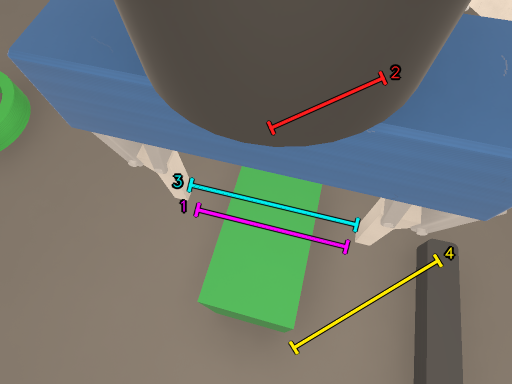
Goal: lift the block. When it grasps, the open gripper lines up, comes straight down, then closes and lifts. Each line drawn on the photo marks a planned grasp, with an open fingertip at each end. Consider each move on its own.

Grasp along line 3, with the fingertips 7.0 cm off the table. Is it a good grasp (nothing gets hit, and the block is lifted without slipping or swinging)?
Yes.

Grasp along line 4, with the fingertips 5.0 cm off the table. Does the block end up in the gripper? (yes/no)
no

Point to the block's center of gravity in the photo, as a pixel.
(271, 225)
